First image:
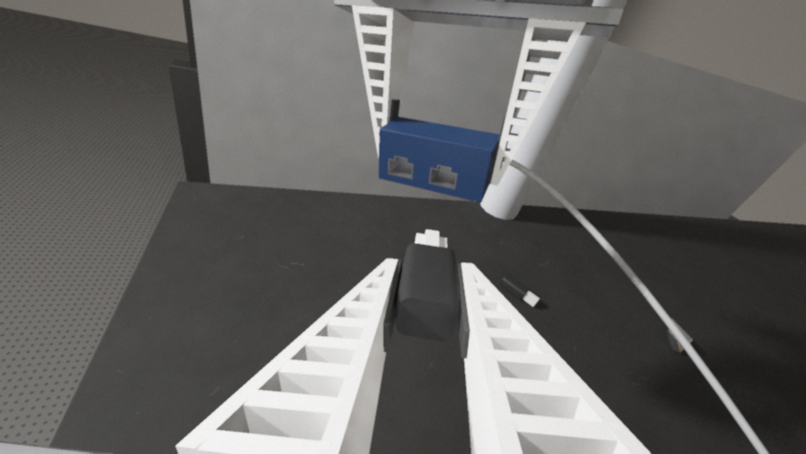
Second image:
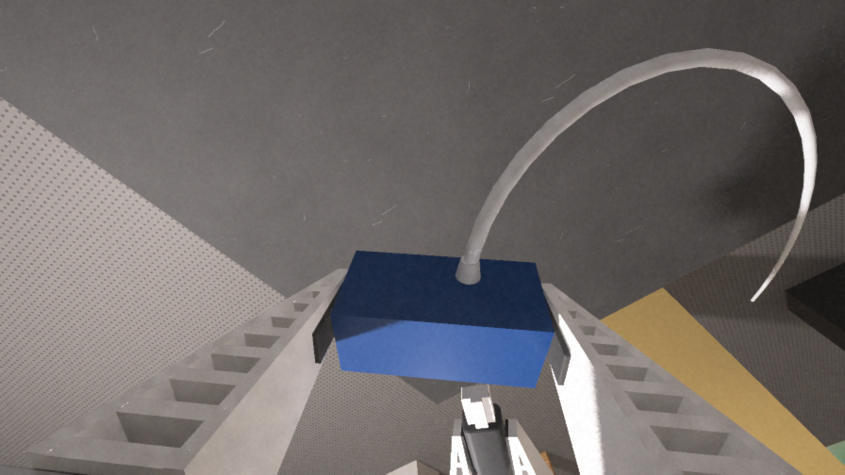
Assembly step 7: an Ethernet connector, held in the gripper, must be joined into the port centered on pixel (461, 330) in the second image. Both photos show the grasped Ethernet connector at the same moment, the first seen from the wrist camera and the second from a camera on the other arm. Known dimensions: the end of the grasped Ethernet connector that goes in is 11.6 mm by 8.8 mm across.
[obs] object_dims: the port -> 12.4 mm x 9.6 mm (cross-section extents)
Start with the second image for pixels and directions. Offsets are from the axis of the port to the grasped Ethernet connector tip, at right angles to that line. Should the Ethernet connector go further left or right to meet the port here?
left
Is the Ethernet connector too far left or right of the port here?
right
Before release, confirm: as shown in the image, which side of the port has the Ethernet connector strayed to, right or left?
Right
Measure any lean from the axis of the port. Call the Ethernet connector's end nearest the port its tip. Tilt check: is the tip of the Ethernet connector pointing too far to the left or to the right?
left
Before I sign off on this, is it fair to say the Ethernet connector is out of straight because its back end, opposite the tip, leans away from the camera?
No
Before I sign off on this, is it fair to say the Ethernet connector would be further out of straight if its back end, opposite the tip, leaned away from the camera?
No
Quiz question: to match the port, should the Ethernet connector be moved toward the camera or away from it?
Toward it
